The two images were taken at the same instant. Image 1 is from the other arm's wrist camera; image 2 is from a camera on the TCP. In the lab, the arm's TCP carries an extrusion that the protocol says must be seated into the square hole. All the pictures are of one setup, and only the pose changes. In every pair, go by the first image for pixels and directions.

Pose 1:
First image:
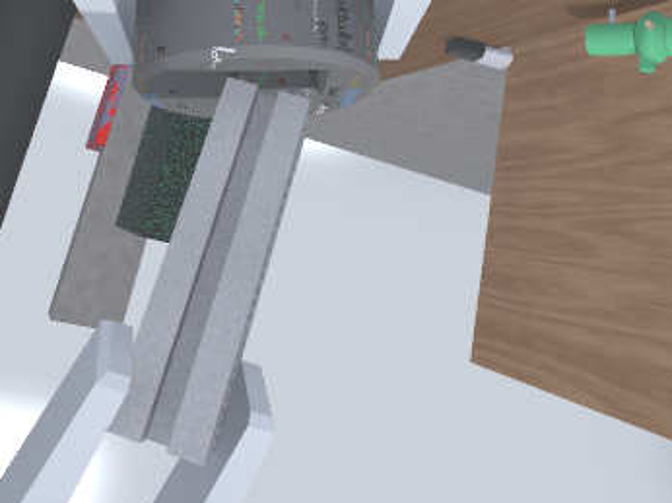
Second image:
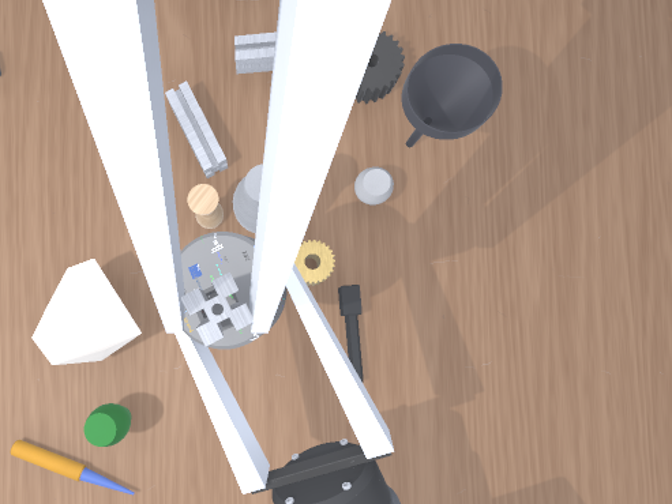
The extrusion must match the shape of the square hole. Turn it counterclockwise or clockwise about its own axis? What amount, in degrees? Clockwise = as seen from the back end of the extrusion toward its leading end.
clockwise, 3°
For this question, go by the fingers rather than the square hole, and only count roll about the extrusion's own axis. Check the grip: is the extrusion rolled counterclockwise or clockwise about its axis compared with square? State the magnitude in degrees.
counterclockwise, 27°
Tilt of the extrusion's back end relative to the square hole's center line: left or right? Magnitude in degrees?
left, 18°
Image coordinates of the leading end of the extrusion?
[270, 102]
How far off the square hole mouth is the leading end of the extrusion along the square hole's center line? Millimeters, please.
4 mm

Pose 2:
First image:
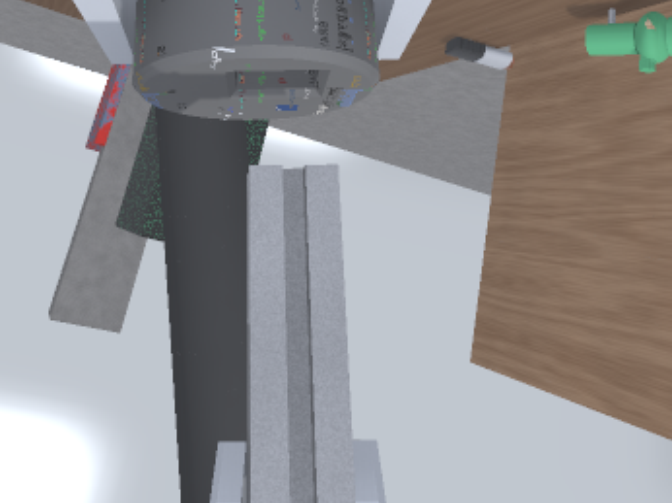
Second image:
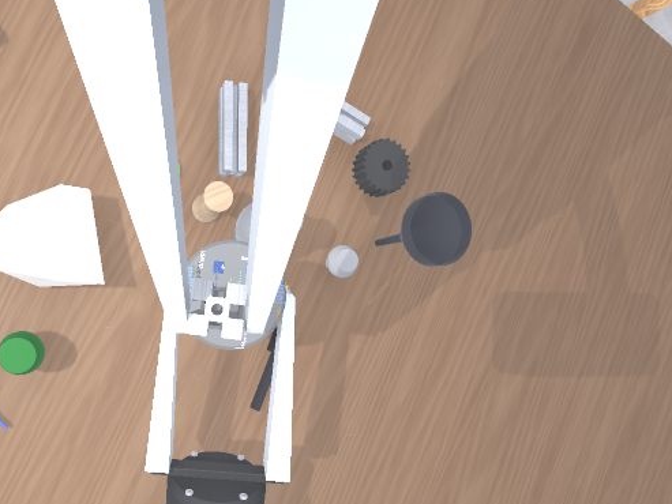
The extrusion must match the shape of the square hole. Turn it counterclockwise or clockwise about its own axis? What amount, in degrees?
counterclockwise, 3°
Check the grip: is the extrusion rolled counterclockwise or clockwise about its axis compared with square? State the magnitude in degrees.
clockwise, 7°
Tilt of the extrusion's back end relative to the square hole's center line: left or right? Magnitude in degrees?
0°
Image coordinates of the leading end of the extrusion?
[289, 171]
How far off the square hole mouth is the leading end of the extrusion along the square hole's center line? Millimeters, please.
21 mm

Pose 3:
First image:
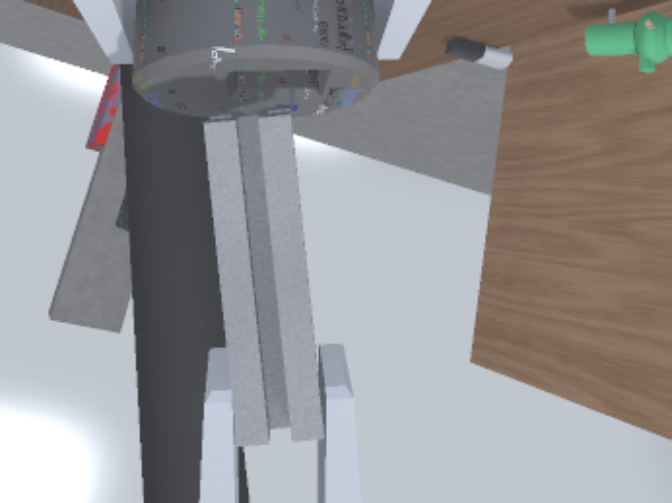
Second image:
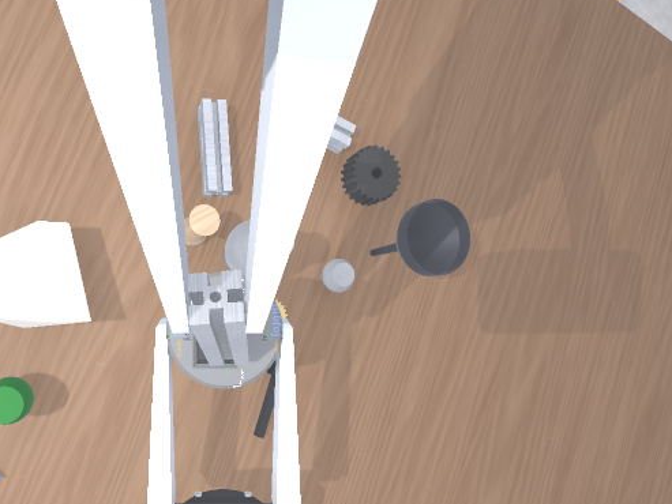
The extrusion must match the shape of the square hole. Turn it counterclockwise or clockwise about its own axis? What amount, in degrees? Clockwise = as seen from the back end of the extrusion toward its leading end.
clockwise, 4°
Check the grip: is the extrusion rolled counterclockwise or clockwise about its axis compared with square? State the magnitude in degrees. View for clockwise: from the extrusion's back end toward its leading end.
counterclockwise, 3°
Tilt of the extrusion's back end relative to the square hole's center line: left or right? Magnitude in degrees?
right, 5°
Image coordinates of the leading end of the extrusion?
[249, 114]
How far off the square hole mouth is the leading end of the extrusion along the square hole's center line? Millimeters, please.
7 mm
